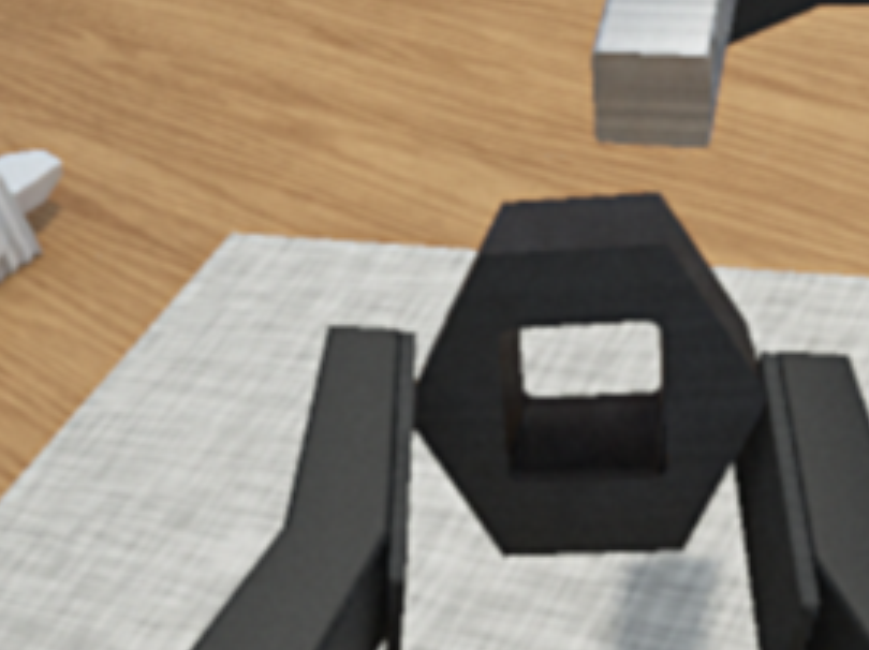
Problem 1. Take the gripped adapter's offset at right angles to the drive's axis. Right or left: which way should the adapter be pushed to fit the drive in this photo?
It should be pushed to the right.
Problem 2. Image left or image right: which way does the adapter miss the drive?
Image left
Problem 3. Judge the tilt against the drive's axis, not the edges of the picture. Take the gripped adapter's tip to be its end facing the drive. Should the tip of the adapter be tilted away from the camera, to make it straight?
No
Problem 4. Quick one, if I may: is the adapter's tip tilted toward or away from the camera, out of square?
Away
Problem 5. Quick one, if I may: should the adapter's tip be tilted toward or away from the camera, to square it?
Toward
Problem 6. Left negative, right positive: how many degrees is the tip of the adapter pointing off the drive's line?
-2.0°
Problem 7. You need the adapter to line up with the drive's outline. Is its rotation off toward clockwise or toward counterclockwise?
It's off toward counterclockwise.
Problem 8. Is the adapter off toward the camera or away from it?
away
